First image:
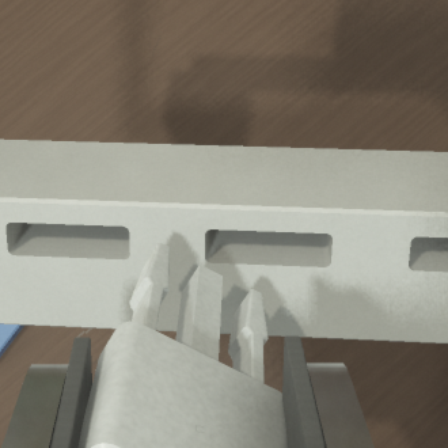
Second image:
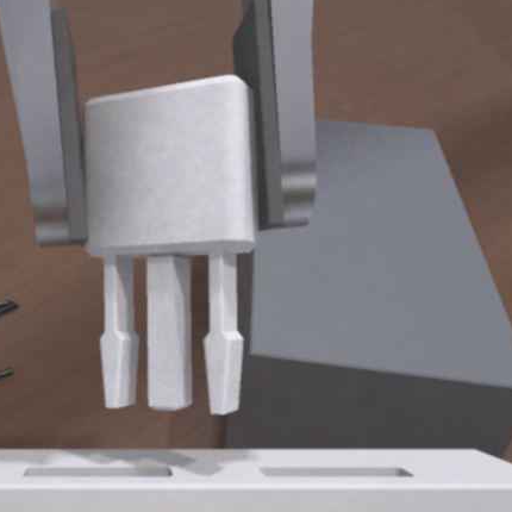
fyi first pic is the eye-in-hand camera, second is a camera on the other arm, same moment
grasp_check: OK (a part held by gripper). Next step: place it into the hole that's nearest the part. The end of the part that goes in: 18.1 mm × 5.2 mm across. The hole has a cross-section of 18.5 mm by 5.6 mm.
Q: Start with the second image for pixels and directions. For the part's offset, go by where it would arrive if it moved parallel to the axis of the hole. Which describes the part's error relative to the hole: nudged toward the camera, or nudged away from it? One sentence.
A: It's nudged away from the camera.
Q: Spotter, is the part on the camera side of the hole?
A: No
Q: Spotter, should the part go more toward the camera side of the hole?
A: Yes
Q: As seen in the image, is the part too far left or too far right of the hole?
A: Too far right
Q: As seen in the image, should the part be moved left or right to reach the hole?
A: Left
